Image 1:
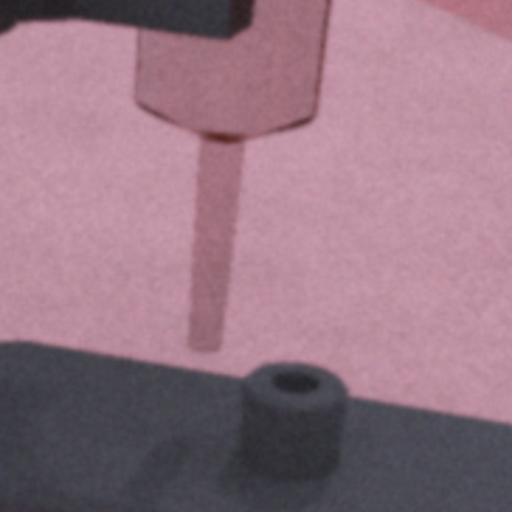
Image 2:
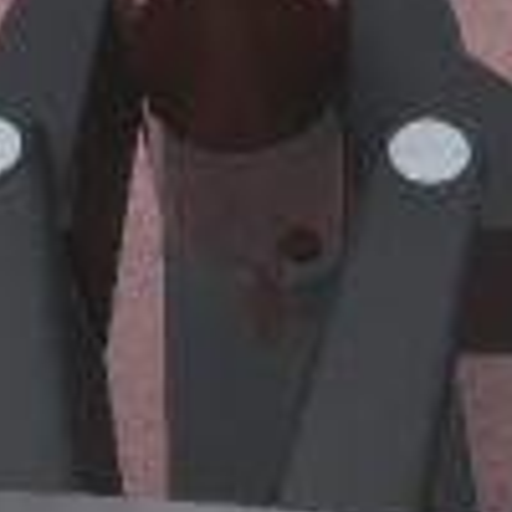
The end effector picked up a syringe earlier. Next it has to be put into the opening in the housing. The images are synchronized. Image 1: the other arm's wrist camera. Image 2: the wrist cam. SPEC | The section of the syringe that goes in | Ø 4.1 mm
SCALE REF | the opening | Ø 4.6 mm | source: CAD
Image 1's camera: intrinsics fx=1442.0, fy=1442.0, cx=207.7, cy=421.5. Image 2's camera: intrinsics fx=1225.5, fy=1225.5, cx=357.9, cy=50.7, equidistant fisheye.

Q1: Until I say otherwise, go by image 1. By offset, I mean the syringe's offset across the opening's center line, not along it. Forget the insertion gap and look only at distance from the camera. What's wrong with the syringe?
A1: Too far from the camera.
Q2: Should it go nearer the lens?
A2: Yes
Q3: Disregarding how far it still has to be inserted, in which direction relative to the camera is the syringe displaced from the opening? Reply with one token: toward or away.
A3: away
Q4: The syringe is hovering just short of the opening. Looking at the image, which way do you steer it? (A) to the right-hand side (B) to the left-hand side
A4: A
